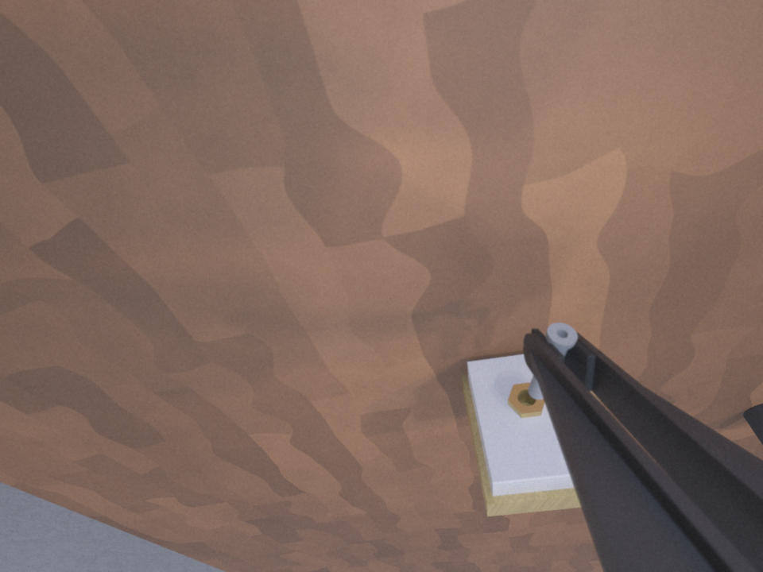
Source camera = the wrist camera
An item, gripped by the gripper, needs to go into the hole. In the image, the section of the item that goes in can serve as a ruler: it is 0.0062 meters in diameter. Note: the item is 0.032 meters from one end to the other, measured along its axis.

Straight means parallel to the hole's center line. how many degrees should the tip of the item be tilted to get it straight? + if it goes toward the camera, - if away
-3.3°
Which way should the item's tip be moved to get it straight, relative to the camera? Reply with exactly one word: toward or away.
away
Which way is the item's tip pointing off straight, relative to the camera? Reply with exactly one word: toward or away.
toward
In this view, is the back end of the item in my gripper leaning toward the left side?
No
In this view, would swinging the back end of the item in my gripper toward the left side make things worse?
No
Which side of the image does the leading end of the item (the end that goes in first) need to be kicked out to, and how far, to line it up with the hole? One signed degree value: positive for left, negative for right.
-7.9°
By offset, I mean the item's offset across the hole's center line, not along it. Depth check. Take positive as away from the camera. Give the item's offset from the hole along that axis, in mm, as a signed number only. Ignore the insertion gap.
-4.7
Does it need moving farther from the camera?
Yes.
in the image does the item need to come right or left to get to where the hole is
left
